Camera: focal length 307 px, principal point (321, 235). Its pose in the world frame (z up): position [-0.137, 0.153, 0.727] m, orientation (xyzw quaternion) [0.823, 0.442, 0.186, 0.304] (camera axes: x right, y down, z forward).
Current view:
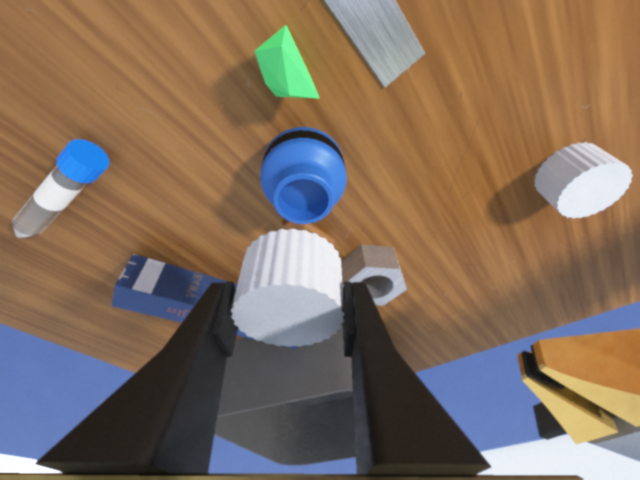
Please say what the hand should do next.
Swing the held cap's back end 2 degrees right, pivoting on its leading end. Shift the held cap 3.5 mm right and 2.2 mm to the far side. Then push it straight on.
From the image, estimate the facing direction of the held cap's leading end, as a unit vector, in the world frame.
[0.01, 0.04, -1.00]
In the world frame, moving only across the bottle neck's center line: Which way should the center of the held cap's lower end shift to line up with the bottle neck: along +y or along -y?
+y
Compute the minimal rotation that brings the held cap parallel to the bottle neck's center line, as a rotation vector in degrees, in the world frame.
[-2, 0, 0]
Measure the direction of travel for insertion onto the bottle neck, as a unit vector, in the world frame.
[0.00, 0.00, -1.00]
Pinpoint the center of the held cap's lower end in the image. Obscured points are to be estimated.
(293, 264)
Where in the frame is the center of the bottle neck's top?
(303, 201)
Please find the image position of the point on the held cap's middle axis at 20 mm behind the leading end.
(288, 313)
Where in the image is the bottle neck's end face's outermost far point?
(302, 223)
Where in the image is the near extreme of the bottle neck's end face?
(304, 175)
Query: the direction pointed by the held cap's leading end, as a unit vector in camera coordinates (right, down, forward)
[0.00, -0.68, 0.74]
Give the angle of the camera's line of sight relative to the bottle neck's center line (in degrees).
35 degrees
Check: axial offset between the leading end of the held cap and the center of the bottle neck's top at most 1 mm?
No
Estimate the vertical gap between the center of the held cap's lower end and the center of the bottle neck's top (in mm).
41.8 mm
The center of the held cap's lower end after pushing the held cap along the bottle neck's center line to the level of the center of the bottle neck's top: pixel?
(295, 196)
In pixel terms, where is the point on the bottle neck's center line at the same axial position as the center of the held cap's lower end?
(302, 269)
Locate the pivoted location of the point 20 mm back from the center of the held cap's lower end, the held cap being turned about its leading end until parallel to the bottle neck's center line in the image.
(291, 313)
